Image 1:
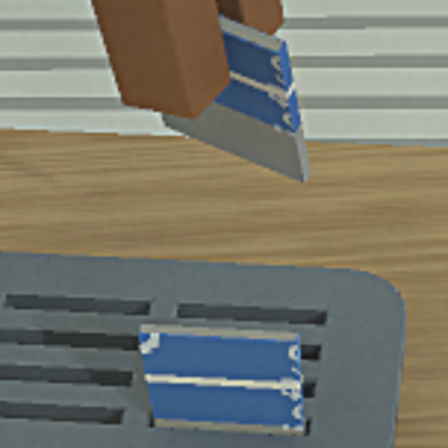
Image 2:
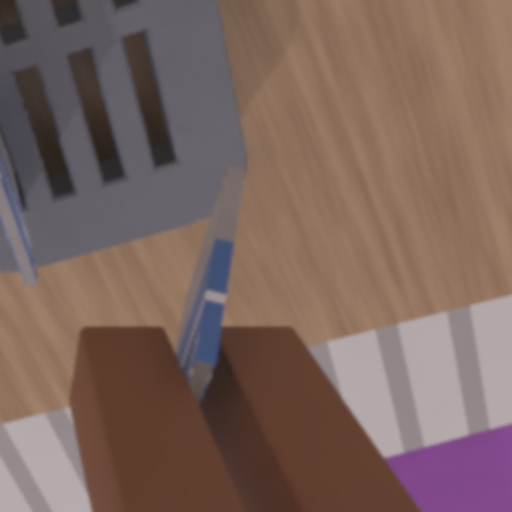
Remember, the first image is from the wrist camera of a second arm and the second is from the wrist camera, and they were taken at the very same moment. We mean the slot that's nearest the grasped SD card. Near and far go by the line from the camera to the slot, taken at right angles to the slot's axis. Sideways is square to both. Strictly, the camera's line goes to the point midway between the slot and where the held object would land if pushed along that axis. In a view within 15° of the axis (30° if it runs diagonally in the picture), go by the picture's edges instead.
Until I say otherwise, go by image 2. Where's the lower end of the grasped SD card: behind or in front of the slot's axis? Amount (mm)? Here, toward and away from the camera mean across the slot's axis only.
0.4 mm behind
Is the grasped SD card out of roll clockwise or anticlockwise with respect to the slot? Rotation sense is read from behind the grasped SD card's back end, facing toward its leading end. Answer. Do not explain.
Clockwise
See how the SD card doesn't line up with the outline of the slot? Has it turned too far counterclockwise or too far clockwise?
clockwise
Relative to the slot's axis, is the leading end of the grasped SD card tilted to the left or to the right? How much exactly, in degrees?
21° right
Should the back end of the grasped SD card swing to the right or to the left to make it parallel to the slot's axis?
Right
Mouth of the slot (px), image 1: [250, 312]
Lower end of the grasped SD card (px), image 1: [237, 149]
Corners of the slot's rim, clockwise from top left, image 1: [178, 300], [326, 308], [324, 323], [175, 315]
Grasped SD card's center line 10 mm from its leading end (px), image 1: [227, 112]
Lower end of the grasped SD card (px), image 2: [214, 235]
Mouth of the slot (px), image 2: [151, 103]
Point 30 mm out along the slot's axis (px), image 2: [205, 223]
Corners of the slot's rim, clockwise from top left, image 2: [122, 38], [146, 30], [178, 163], [155, 169]
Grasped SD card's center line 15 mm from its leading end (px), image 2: [199, 318]
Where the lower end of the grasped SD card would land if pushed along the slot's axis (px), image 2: [154, 104]
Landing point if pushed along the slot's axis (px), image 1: [253, 310]
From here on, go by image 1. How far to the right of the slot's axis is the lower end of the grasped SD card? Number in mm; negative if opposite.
0.5
